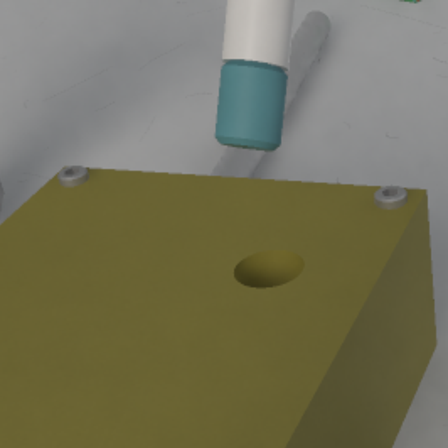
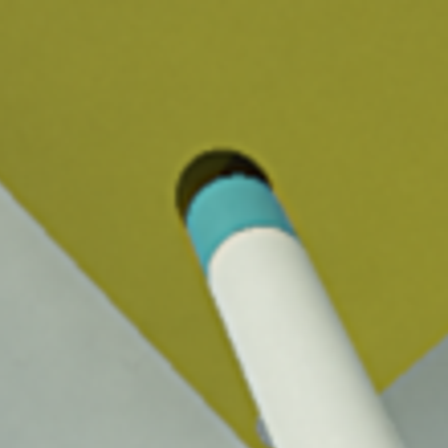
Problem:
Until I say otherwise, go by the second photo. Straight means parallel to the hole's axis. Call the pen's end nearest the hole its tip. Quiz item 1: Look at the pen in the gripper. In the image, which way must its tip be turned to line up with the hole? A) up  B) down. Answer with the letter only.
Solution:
B

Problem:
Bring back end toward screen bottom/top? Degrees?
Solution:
Toward screen top, 25°

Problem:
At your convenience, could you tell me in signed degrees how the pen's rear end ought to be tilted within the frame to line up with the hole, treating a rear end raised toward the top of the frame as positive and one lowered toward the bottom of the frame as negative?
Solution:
+25°

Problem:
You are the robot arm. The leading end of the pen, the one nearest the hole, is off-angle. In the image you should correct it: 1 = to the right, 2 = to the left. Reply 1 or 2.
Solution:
1

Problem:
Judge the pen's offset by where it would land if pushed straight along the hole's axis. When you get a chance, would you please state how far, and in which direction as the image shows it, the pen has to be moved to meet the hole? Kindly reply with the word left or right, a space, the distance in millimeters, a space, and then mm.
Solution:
left 4.0 mm

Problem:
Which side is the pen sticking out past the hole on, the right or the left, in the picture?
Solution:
right

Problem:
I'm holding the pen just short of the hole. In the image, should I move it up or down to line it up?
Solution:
up

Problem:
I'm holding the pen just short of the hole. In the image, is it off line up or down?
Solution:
down

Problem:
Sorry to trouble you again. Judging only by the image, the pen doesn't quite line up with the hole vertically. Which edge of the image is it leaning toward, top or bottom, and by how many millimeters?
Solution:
Bottom, 1.6 mm
